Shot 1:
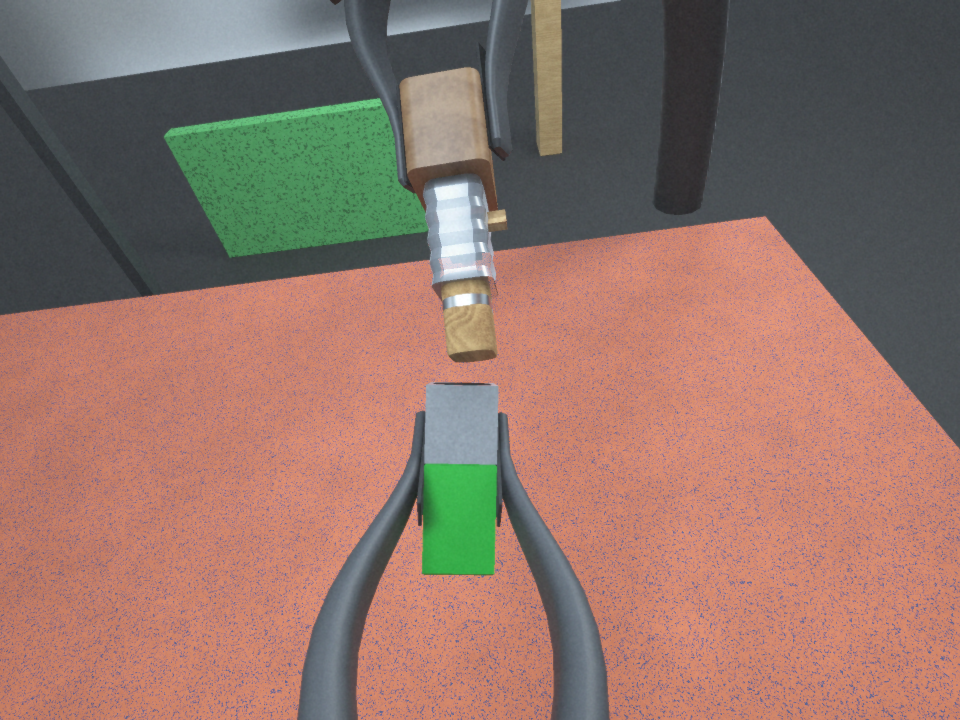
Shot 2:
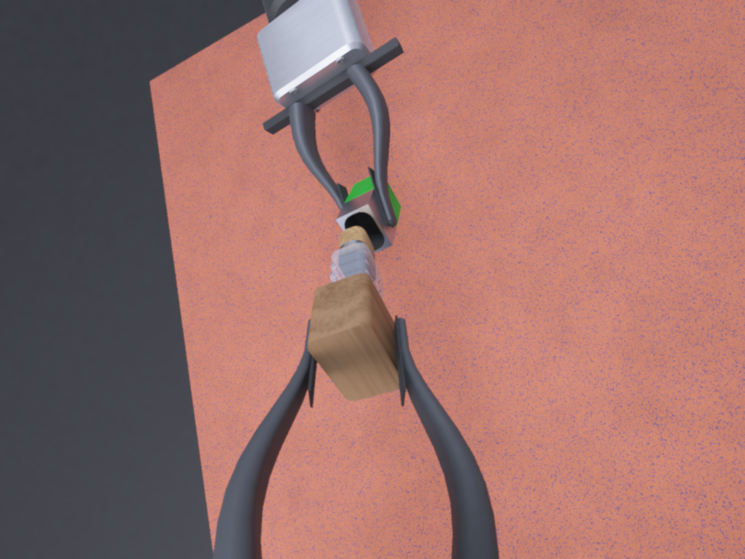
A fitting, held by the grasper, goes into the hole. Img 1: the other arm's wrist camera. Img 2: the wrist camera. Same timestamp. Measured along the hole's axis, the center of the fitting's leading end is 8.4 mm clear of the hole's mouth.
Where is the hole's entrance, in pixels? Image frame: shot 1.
[462, 383]
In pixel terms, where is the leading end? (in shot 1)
[473, 356]
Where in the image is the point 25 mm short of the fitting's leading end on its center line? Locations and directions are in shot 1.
[465, 278]
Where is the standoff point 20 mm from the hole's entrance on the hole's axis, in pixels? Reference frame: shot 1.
[463, 318]
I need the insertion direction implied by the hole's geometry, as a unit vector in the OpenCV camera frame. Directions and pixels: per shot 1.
[-0.02, 1.00, -0.01]
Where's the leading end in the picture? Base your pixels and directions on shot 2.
[357, 243]
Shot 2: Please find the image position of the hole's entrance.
[364, 232]
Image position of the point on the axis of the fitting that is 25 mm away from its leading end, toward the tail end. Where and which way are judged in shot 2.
[357, 271]
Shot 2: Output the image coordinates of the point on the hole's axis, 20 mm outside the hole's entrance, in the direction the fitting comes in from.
[357, 251]
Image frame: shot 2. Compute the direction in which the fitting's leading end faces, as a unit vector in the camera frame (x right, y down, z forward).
[-0.03, -0.62, 0.78]
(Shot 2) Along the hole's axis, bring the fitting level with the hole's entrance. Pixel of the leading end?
[360, 235]
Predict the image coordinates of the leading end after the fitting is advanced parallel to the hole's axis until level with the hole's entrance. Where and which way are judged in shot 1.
[472, 383]
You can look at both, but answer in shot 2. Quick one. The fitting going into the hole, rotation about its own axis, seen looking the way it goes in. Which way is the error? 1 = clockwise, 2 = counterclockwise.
1
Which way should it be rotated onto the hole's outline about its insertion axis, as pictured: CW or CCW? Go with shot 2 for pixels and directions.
CCW
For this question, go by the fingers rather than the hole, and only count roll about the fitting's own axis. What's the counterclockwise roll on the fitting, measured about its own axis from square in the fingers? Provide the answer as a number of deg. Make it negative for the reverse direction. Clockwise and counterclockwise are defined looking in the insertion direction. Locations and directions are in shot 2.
24
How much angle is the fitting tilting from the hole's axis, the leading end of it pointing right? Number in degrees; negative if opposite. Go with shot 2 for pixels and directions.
-11
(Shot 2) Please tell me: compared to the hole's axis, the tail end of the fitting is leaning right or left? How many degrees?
Right, 11 deg
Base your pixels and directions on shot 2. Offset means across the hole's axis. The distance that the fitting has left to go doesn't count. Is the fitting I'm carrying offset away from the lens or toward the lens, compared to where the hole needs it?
It's offset away from the lens.
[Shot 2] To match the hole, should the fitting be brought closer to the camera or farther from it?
Closer
